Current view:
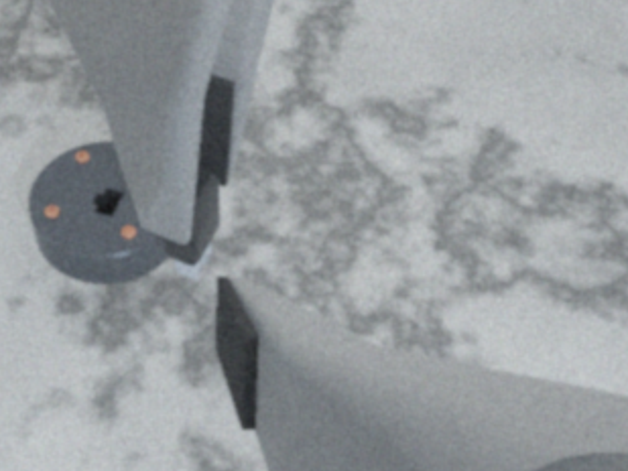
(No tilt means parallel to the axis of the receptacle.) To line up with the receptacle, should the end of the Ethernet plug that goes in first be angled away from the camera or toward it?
toward
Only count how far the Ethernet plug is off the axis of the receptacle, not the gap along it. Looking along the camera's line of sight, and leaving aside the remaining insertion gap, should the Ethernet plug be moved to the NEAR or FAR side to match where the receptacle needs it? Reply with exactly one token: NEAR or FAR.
FAR
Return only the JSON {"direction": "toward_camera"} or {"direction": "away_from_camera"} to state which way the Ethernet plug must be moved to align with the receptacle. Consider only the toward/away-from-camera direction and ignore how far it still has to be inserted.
{"direction": "away_from_camera"}
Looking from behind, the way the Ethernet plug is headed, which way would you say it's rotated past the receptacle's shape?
Clockwise.
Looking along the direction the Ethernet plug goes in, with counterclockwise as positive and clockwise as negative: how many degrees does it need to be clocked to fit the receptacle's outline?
9°
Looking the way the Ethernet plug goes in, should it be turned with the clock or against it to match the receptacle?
Against it
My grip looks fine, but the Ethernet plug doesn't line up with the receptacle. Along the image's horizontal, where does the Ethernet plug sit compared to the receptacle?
To the right of it.
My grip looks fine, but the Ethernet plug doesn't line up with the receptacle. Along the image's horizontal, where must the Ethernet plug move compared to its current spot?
To the left of it.
